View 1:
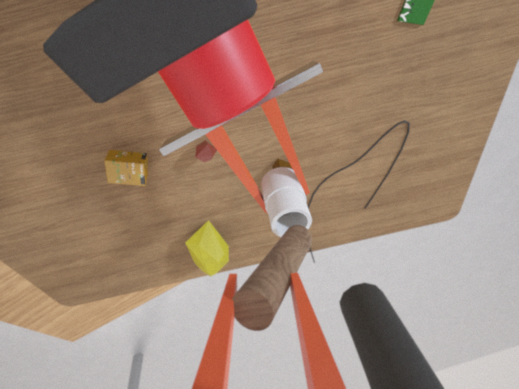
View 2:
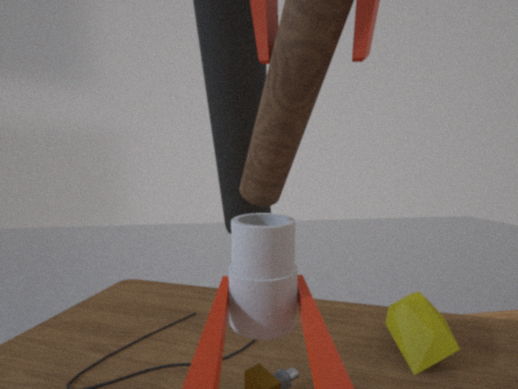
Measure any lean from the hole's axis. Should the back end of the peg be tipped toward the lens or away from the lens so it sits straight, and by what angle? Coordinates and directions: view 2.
Away from the lens, 35°

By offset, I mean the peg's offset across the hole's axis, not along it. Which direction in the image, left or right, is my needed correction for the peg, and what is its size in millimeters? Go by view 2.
Right, 1.6 mm

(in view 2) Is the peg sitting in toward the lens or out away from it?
out

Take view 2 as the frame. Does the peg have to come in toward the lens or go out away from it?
in

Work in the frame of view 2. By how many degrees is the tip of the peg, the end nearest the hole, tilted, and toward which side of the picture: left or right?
13° to the left
